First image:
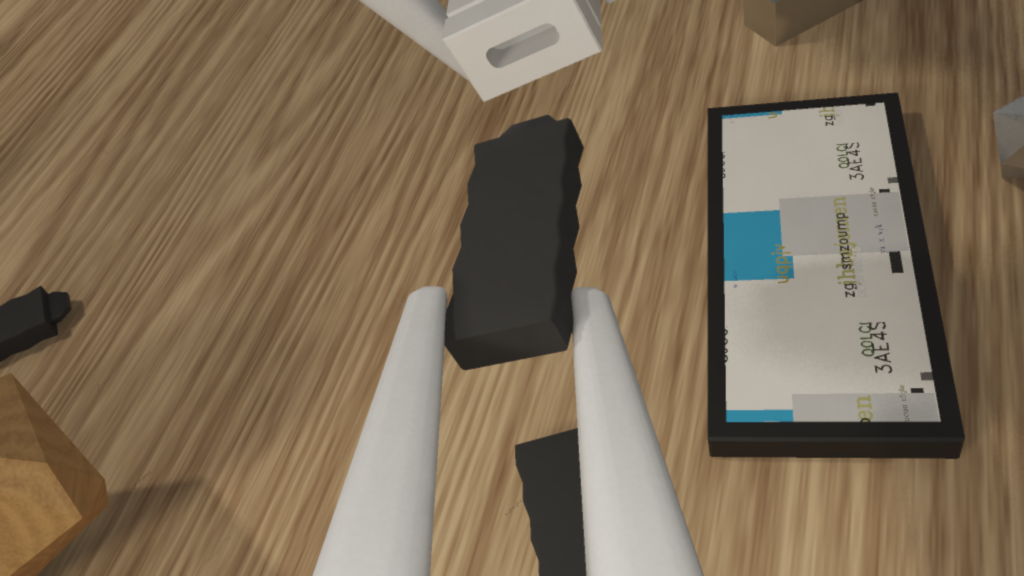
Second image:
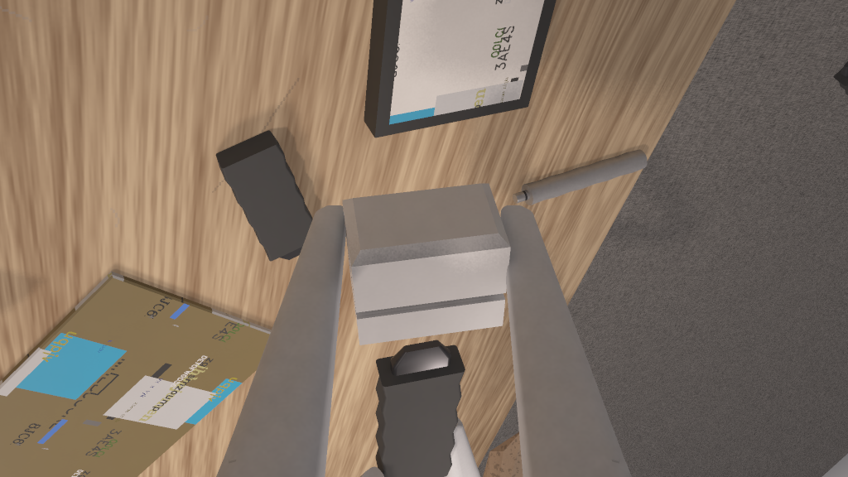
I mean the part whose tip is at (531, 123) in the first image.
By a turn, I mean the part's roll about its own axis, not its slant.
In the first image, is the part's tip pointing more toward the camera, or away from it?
away
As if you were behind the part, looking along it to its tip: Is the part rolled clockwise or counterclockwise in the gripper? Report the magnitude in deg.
23° counterclockwise
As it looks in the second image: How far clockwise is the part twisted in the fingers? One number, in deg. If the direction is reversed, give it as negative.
+23
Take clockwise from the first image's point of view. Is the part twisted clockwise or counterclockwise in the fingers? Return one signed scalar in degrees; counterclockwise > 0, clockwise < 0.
+23
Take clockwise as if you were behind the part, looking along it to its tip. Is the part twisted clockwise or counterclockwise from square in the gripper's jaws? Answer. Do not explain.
counterclockwise
